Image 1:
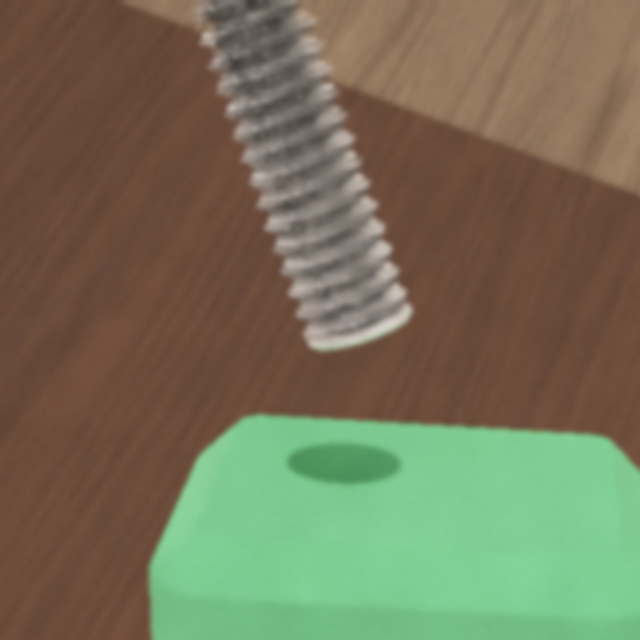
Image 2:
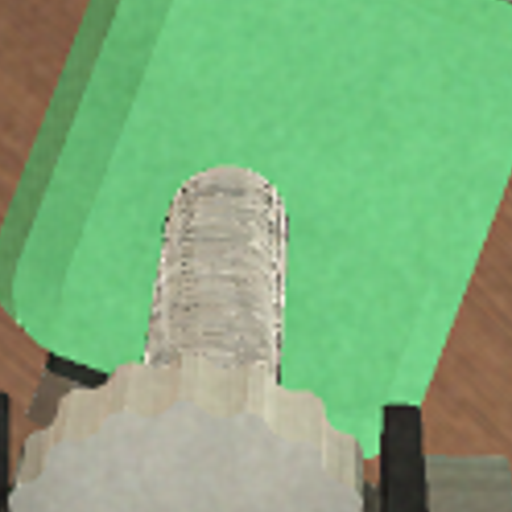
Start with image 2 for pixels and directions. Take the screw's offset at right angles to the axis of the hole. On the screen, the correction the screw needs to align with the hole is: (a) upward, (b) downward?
(b) downward
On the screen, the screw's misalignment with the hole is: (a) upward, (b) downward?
(a) upward
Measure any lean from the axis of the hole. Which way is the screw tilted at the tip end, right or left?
Right
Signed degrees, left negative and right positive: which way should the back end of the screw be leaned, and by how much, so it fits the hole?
+9°
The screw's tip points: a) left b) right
b
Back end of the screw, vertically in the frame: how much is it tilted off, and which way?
18°, down
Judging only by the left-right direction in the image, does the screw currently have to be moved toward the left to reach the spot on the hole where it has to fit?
No
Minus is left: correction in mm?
0.6 mm
